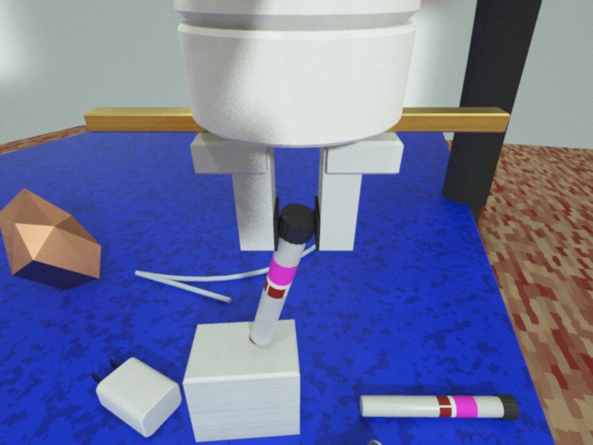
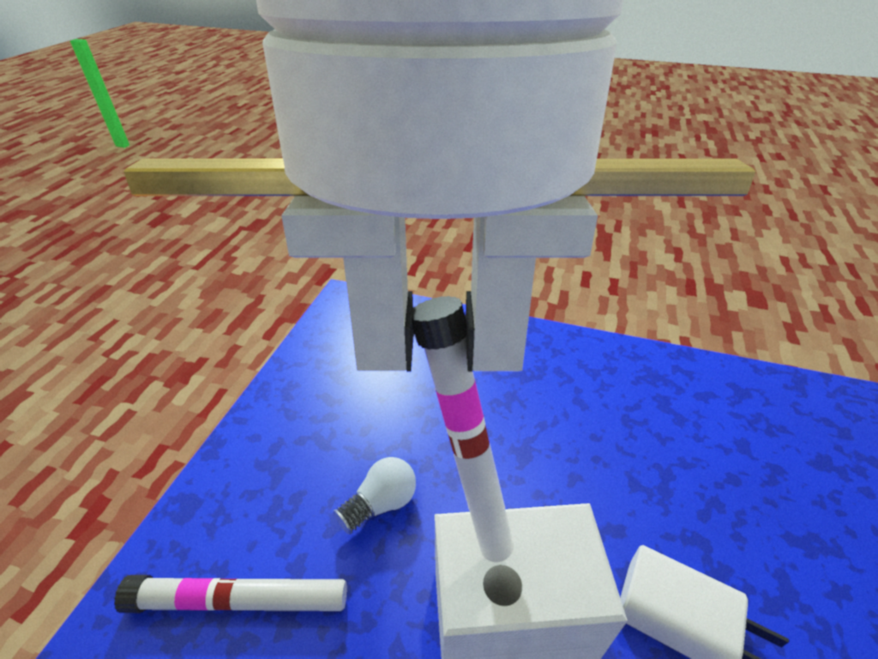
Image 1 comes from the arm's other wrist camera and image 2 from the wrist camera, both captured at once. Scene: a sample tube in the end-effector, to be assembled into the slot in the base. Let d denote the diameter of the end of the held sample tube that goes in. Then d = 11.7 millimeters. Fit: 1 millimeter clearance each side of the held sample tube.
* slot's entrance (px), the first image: (260, 335)
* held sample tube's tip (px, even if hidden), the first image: (260, 336)
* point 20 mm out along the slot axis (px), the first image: (258, 309)
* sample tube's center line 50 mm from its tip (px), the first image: (277, 283)
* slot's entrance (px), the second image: (502, 584)
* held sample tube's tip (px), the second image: (497, 549)
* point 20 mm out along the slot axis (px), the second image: (508, 559)
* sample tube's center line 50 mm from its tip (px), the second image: (468, 435)
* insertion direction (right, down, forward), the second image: [0.00, 0.74, 0.67]
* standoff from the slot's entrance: 8.4 mm
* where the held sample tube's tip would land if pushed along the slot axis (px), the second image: (495, 559)
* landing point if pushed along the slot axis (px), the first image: (261, 347)
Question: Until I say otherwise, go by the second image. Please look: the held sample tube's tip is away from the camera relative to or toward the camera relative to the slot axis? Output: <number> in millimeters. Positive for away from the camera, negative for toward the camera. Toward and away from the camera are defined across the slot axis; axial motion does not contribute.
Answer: 7.7
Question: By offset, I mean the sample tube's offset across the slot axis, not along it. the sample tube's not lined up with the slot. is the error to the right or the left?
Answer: to the left
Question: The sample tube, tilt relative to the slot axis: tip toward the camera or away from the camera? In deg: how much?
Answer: toward, 12°
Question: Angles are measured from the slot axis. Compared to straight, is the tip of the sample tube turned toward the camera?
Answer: Yes
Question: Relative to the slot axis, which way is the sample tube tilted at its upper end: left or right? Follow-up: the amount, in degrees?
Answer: left, 17°
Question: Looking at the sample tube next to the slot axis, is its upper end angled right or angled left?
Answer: left
